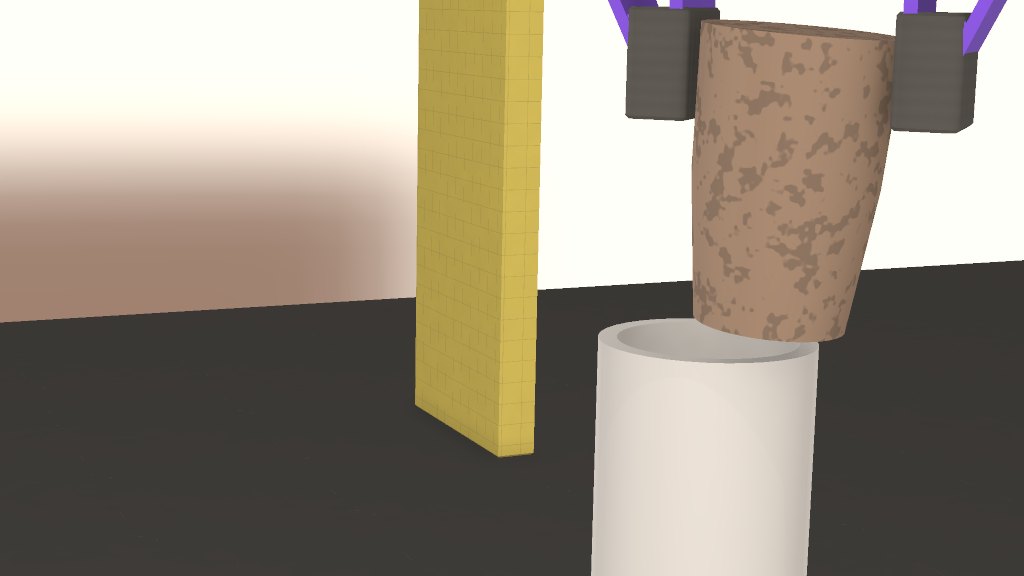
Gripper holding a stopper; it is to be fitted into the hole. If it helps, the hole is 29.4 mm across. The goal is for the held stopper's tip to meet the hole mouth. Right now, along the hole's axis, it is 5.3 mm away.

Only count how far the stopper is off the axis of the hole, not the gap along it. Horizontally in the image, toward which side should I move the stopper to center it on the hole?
The left.
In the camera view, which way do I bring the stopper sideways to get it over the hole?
To the left
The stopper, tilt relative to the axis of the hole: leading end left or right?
left
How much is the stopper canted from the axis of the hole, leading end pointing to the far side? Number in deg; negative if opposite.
2
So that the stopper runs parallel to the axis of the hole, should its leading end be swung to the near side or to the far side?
near side
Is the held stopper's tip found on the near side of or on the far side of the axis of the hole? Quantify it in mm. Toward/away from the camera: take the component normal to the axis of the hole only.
near side, 10.5 mm
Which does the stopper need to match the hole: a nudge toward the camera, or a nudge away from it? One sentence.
It needs a nudge away from the camera.
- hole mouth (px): (707, 339)
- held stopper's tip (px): (768, 322)
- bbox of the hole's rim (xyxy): [616, 321, 799, 358]
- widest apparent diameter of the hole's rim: 183 px
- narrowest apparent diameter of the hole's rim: 36 px
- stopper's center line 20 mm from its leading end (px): (783, 194)
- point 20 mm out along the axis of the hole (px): (712, 216)
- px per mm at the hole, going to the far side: 1.2
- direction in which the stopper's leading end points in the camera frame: [-0.08, 0.97, 0.22]
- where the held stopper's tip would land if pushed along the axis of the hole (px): (766, 355)
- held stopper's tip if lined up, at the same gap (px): (709, 307)
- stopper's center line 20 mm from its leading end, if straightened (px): (774, 193)
